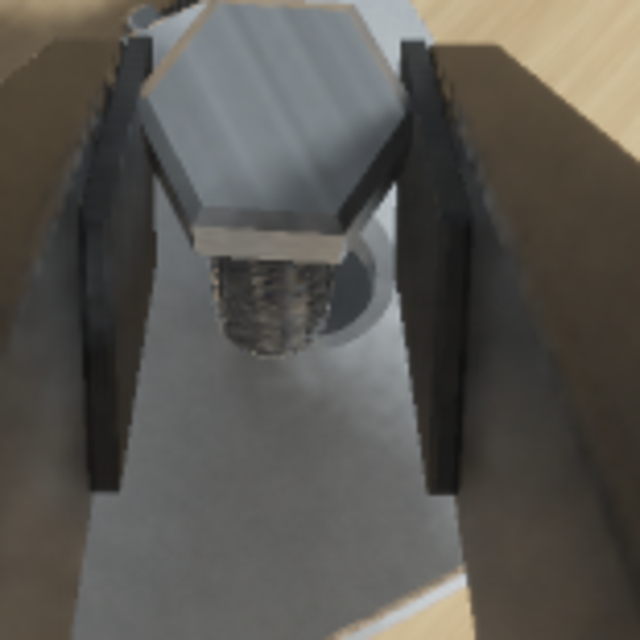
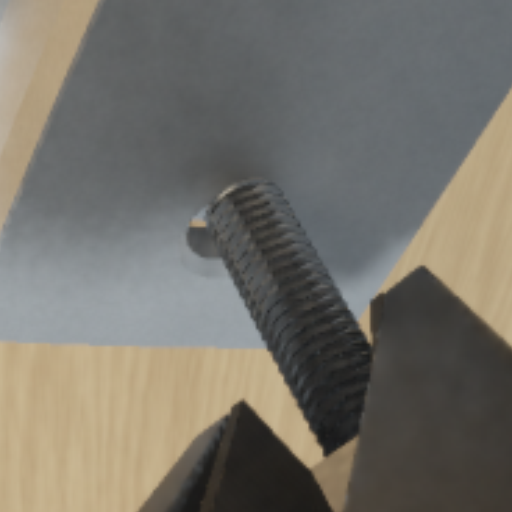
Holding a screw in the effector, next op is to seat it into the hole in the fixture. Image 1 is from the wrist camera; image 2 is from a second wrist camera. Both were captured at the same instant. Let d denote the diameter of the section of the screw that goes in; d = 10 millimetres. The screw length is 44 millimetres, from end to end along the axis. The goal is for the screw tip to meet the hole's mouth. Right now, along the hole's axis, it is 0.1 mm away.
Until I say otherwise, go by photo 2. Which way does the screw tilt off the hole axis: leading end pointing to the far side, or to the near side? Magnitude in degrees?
0.0°
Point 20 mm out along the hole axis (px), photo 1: (319, 190)
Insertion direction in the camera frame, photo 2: [-0.44, -0.58, 0.69]
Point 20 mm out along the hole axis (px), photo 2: (302, 361)
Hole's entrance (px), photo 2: (235, 235)
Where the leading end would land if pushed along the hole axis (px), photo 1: (271, 304)
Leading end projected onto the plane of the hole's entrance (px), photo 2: (242, 207)
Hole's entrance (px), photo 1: (311, 269)
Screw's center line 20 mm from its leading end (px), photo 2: (311, 334)
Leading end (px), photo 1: (271, 304)
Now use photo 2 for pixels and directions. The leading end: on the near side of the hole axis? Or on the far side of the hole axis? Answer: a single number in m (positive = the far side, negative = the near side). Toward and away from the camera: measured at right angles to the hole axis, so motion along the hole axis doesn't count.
-0.004
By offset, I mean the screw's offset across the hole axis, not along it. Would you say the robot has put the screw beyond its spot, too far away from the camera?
No
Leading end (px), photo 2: (243, 207)
